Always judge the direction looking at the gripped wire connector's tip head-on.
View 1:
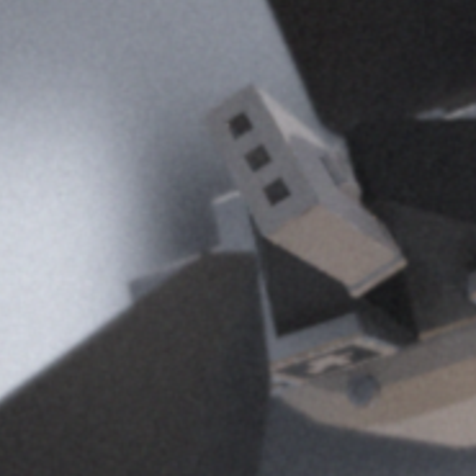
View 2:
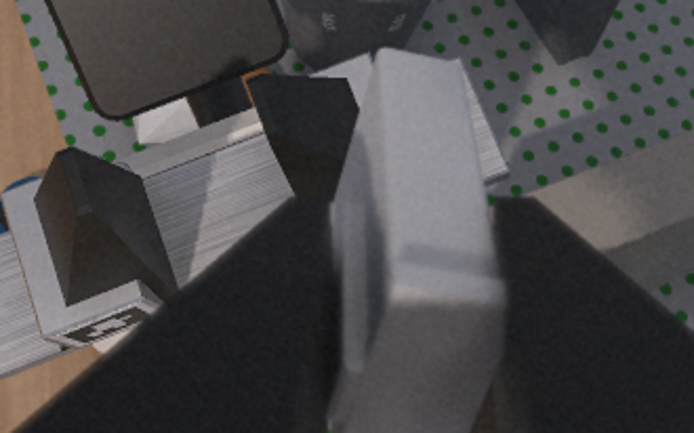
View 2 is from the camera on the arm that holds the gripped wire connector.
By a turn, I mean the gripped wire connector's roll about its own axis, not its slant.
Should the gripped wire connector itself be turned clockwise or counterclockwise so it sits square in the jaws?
Clockwise

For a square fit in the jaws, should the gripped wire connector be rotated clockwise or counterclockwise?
Clockwise

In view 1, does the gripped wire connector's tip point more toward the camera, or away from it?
Toward
